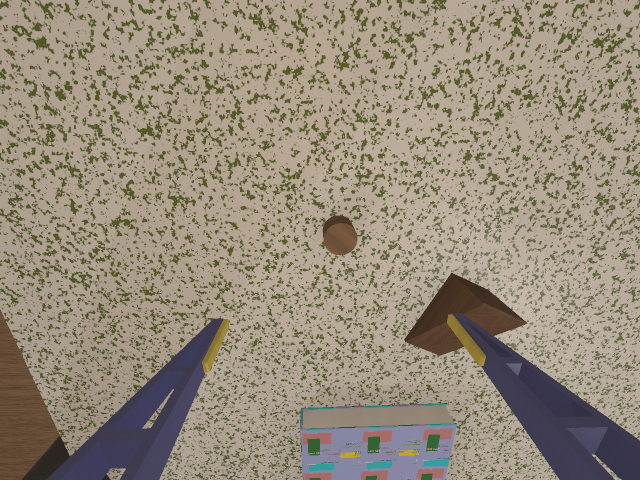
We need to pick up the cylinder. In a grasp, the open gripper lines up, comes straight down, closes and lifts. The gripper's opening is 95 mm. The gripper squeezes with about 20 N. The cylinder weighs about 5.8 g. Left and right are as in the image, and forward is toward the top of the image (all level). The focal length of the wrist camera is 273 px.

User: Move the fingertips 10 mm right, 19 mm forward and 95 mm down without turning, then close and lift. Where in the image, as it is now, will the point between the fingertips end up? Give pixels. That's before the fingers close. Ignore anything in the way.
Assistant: [341, 219]

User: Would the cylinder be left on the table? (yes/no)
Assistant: yes

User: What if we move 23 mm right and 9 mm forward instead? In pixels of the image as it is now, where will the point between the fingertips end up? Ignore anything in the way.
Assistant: [393, 301]

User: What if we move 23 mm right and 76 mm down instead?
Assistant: [362, 252]
